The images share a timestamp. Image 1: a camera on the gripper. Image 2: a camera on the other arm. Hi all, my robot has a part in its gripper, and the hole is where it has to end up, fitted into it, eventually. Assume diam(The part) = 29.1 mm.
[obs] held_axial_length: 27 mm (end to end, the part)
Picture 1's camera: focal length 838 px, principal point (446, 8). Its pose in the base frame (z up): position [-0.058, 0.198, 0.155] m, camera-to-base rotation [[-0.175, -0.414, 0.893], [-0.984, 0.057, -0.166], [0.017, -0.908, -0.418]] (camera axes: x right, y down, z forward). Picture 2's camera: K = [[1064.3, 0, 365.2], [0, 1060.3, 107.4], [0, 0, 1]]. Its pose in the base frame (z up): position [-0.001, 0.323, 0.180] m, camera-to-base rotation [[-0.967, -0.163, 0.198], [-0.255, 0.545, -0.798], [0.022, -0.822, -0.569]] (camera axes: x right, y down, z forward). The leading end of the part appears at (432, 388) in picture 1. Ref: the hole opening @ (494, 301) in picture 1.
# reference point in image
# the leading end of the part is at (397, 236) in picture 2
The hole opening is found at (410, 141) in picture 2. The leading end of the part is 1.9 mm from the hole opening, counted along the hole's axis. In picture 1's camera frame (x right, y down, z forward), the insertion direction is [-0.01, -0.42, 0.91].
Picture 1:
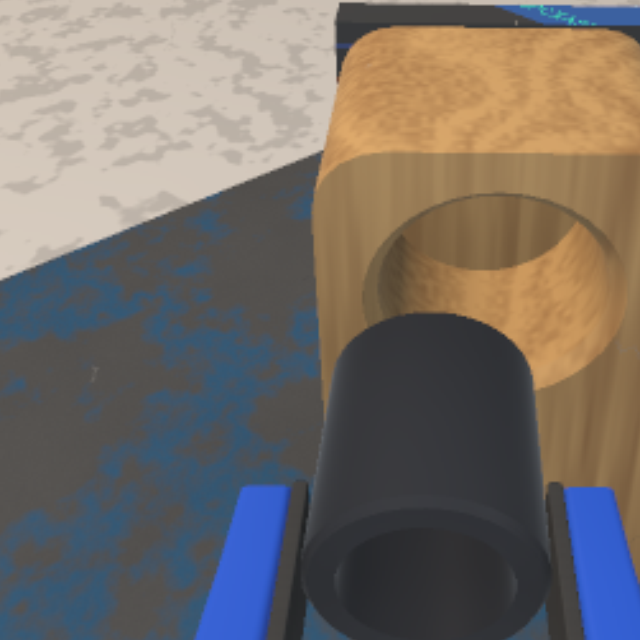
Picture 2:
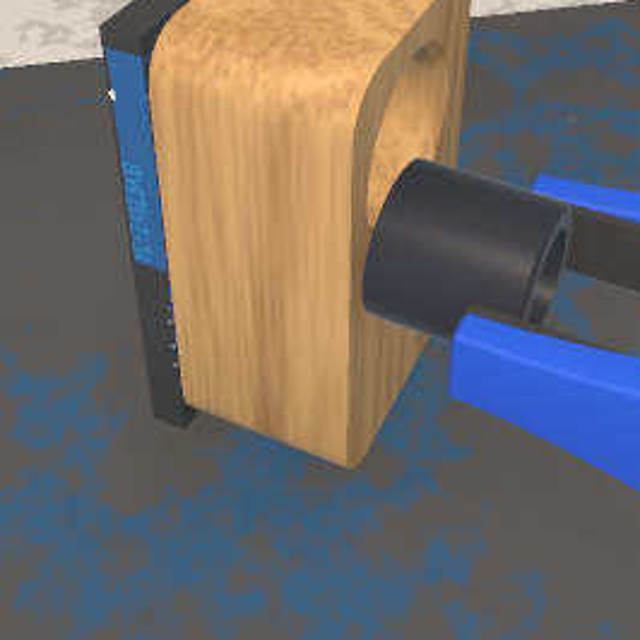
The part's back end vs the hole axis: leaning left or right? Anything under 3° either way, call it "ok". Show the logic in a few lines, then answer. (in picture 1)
Leading end at (432, 388)
20 mm back along its center line: (427, 523)
If it were straight, that would be at (431, 523)
The difference has a component of 3.8 px left
At about 8.15 px/mm, that's 3.8 / 8.15 = 0.5 mm
Its back end leans asin(0.5 / 20) = 1° that way, so its leading end points right
Answer: ok
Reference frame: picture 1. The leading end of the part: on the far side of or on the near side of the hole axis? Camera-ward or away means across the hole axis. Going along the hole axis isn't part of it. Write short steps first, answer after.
Picture 1: leading end at (432, 388), hole at (494, 301)
Picture 2: leading end at (397, 236), hole at (410, 141)
Let g be the gap along the axis, d the offset away from picture 1's camera, and s the offset to the right in picture 1
s ≈ -9.2 mm
In picture 1 it looks 11.2 mm out along the axis: 0.7 g + 0.72 d + 0.04 s = 11.2
In picture 2 it looks 2.5 mm out along the axis: 0.96 g + 0.18 d + 0.21 s = 2.5
Solving: g = 2.0 mm, d = 14.2 mm
Answer: far side
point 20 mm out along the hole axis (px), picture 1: (505, 426)
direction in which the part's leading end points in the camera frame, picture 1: [0.01, -0.42, 0.91]
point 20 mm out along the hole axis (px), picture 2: (519, 172)
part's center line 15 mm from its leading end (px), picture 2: (477, 262)
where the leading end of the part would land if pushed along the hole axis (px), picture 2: (388, 233)
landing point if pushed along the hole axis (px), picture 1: (432, 377)
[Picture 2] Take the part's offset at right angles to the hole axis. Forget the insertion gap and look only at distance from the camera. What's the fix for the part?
Move it toward the camera.
